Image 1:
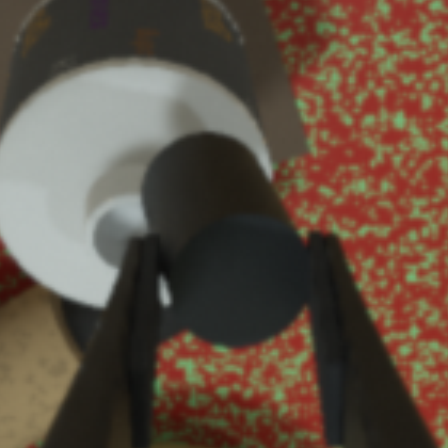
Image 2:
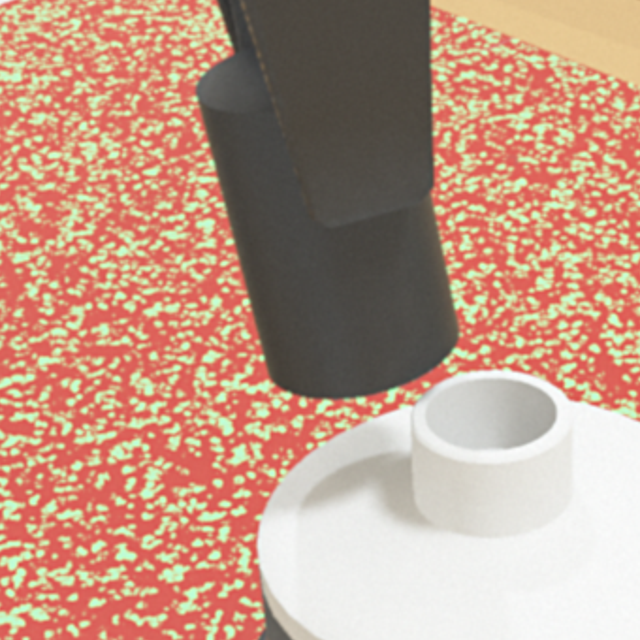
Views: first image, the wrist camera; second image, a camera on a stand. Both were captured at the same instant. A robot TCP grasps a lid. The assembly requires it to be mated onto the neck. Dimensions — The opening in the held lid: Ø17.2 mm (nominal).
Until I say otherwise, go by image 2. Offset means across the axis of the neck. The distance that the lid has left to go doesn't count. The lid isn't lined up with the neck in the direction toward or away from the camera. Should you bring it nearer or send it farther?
Nearer

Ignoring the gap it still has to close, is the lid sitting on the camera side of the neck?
No

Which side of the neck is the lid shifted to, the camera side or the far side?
The far side, 8.3 mm.

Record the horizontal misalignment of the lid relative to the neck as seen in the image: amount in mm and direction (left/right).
12.5 mm left

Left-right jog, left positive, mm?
-12.5 mm

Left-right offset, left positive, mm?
12.5 mm

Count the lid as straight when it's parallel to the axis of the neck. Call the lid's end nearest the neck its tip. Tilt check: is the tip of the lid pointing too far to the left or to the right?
right

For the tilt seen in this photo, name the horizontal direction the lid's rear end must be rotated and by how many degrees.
Right, 8°

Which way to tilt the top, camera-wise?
Toward the camera.

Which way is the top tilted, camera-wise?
Away from the camera.
